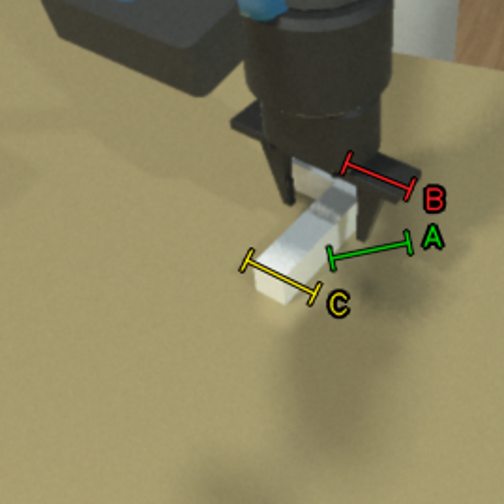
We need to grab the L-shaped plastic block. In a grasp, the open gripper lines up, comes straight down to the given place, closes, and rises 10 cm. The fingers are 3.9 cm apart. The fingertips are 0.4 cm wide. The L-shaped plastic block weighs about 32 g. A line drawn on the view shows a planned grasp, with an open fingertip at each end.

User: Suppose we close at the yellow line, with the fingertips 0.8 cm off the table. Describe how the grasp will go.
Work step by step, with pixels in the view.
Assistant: Open fingertips: (246, 260) and (314, 293)
Way in: clear.
The fingers overlap it by 1.0 cm from their tips.
Width at the pads: 1.6 cm
Once gripped, the pads press on it head-on.
Weight: about 32 g
Center of mass: (321, 215), 4.3 cm horizontally from the middle of where it's gripped
The pads can hold that.
Answer: It's held firmly, and lifts cleanly.
